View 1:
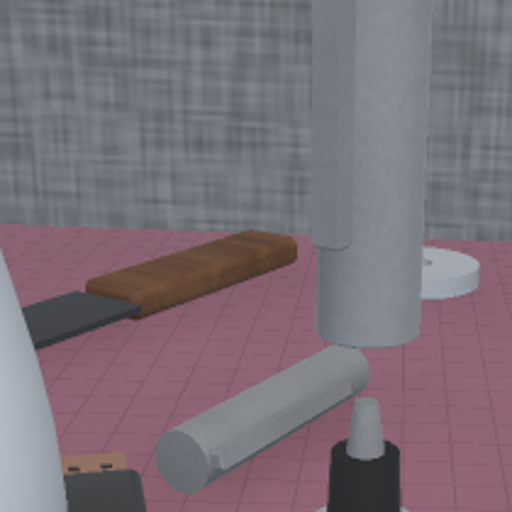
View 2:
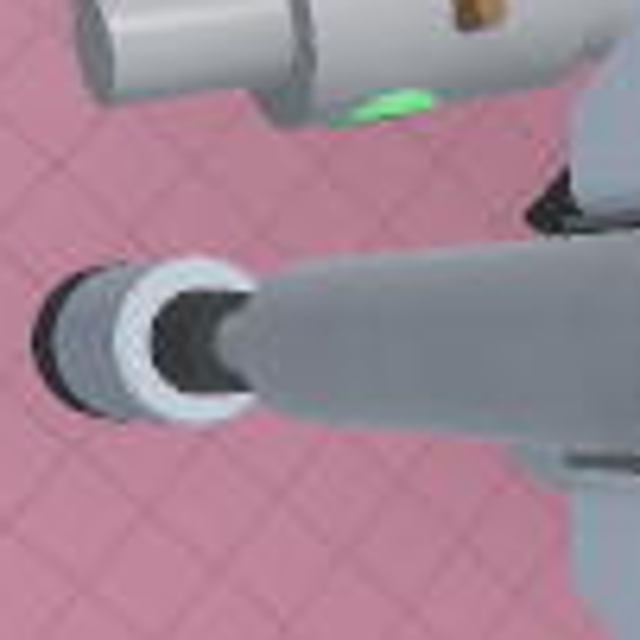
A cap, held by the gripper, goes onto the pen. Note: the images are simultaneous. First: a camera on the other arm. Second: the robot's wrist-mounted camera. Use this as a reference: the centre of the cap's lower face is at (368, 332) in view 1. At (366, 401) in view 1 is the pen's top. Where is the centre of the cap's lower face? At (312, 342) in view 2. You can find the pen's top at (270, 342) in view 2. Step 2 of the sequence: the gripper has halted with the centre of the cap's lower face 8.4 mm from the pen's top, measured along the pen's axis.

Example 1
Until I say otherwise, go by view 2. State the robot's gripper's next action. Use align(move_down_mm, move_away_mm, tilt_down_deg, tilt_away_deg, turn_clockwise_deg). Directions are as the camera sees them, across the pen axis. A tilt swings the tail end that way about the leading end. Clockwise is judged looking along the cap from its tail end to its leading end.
align(0.0, 0.0, 0, 0, 0)
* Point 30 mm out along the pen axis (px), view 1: (372, 141)
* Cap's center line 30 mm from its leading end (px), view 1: (374, 60)
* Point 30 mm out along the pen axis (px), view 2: (444, 342)
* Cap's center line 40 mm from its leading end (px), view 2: (594, 342)
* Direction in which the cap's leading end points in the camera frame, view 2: [-0.53, 0.00, 0.85]
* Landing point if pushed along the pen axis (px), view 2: (270, 342)
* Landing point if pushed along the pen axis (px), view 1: (366, 401)

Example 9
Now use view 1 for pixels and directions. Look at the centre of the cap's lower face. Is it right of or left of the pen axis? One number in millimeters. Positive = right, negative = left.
0
